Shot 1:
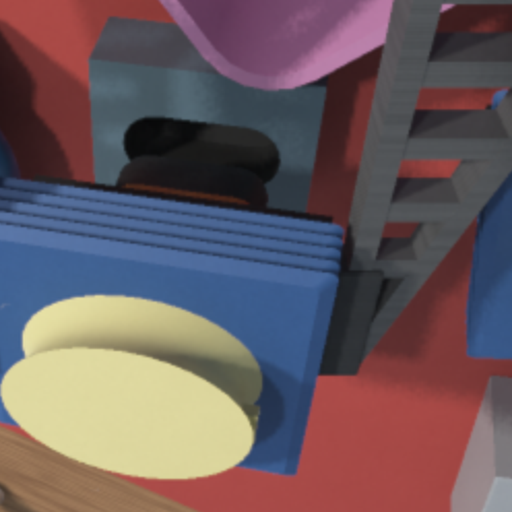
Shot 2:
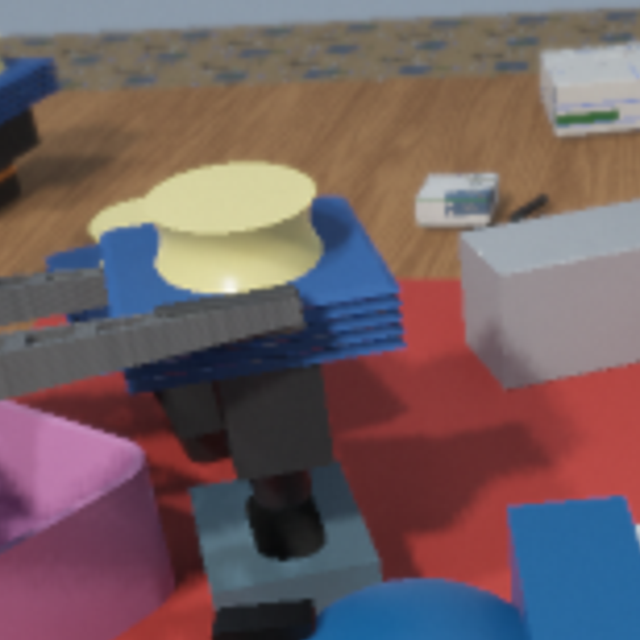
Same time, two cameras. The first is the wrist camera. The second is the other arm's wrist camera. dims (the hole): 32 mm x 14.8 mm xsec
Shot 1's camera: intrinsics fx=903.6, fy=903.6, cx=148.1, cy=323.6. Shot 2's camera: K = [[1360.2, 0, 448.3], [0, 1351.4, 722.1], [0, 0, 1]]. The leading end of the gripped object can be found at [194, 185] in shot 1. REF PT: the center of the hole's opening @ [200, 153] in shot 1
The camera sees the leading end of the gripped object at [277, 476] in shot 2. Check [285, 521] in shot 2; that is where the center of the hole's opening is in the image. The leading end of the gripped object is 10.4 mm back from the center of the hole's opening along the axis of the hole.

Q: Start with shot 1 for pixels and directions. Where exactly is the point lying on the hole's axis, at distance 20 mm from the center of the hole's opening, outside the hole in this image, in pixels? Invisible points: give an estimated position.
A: [181, 216]
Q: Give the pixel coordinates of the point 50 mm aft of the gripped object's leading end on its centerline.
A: [134, 383]
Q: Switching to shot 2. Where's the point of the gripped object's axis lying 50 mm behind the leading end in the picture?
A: [236, 234]
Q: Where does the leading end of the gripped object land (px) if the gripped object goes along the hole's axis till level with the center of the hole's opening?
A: [284, 520]
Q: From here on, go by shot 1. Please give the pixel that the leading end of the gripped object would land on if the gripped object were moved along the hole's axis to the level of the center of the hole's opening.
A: [203, 153]
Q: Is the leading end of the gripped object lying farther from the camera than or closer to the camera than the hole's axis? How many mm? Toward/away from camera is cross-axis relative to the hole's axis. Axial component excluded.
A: Closer, 0.1 mm
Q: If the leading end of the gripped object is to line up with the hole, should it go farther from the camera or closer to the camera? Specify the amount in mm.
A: Farther, 0.1 mm
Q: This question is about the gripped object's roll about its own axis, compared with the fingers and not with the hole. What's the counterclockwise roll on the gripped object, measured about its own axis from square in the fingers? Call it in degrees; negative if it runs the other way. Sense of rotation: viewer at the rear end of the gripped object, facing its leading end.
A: 0.0
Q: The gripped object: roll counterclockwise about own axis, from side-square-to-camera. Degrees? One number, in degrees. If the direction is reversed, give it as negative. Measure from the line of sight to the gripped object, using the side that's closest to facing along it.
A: +11.1
